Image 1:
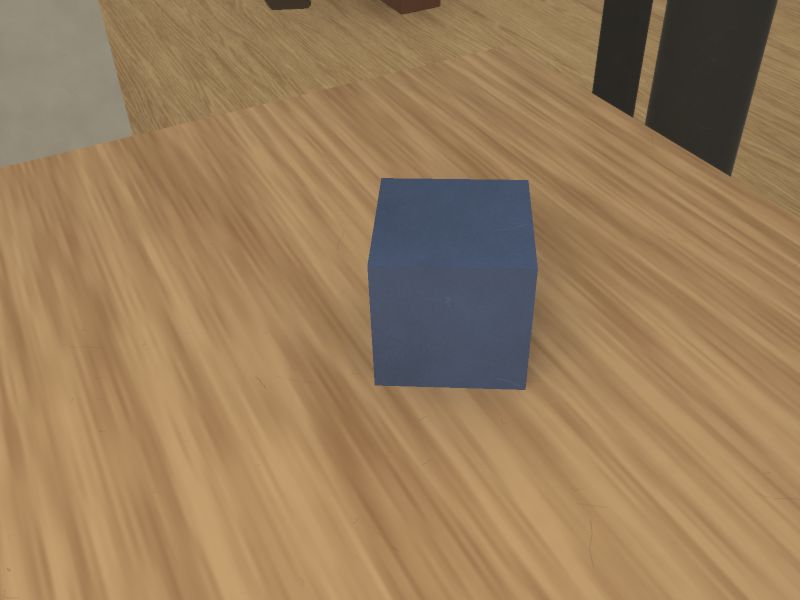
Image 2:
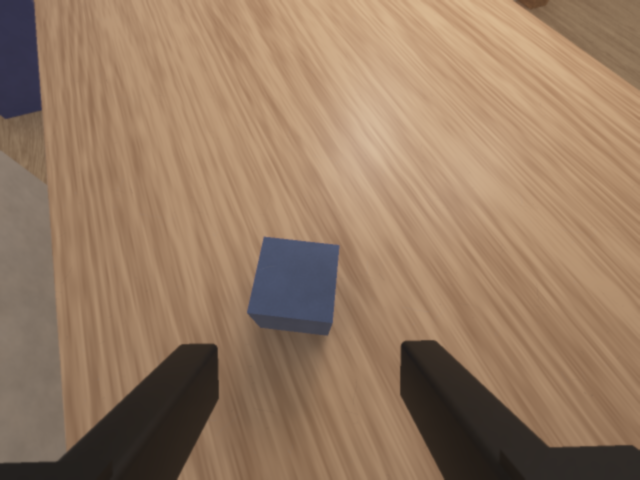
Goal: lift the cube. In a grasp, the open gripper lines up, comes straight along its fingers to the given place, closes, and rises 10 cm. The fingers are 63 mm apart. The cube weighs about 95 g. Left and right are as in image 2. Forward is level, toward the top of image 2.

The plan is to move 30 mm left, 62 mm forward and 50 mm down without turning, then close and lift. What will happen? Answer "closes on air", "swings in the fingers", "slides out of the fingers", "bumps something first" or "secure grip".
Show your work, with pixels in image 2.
Open fingertips: (207, 260) and (313, 259)
Their height above the table: 47 mm
Way in: a finger hits the cube at (333, 277).
Answer: bumps something first

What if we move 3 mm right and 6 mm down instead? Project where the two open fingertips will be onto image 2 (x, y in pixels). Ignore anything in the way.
(233, 372) and (403, 369)

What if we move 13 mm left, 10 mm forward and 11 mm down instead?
(198, 345) and (357, 343)
